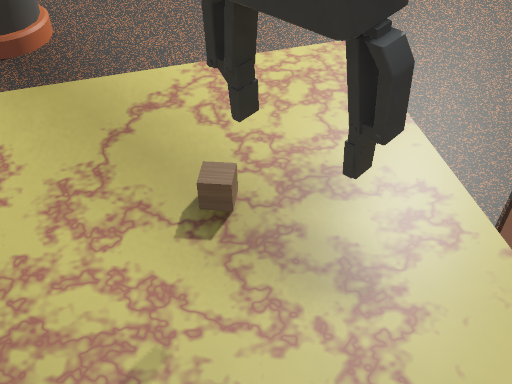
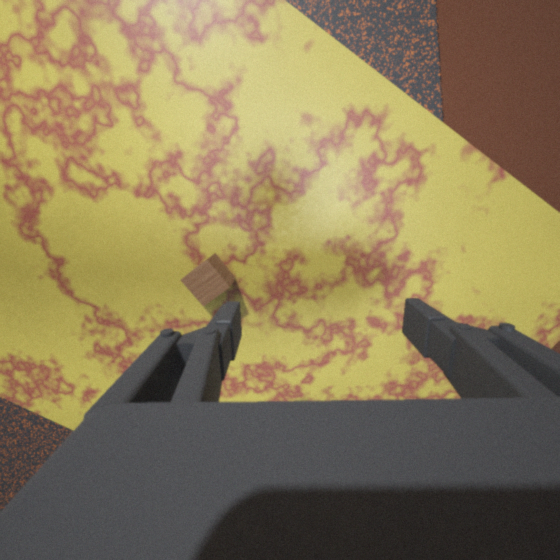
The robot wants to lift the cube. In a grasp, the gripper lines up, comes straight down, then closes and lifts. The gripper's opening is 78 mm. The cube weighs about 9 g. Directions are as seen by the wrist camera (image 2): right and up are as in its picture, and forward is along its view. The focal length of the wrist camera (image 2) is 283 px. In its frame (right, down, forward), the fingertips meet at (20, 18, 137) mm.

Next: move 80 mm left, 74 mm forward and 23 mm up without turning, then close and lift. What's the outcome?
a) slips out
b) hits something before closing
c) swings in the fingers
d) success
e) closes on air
d

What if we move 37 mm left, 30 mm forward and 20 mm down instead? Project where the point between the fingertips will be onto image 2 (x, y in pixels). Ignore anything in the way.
(251, 343)

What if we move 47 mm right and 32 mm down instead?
(419, 382)

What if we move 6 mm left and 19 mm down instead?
(309, 355)

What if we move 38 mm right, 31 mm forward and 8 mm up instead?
(379, 296)
